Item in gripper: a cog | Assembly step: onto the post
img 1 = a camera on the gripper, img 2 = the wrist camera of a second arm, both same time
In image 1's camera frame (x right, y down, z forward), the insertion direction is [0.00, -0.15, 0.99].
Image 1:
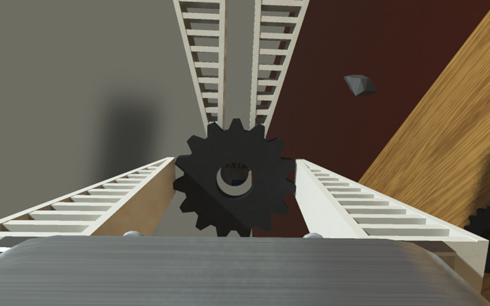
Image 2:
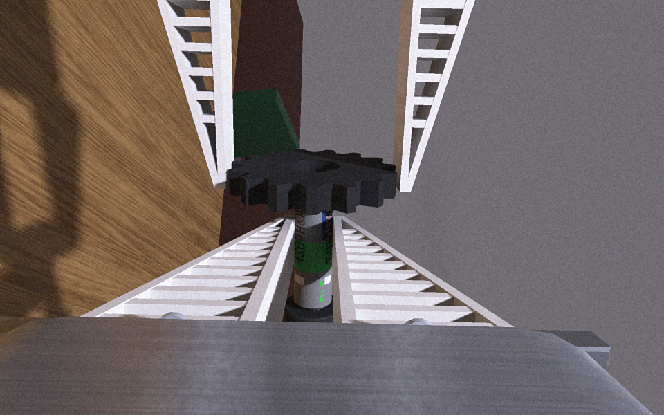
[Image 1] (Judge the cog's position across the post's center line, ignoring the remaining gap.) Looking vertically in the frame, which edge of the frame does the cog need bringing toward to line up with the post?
The top edge
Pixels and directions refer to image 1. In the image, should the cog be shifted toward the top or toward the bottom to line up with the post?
Toward the top
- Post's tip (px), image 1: (234,173)
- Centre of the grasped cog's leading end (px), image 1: (235,177)
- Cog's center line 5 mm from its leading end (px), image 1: (234,180)
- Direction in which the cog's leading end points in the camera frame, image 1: [-0.01, -0.14, 0.99]
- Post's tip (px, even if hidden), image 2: (314,196)
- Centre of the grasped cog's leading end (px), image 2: (313,188)
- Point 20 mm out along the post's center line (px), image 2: (315,137)
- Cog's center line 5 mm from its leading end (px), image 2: (313,174)
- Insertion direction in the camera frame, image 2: [-0.03, 0.95, 0.31]
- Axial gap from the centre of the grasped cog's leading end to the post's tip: 0.002 m
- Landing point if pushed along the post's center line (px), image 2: (313,195)
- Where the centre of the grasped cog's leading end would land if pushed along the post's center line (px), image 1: (235,176)
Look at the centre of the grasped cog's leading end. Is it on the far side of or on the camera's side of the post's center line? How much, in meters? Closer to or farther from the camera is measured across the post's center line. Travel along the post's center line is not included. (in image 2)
Far side, 0.002 m
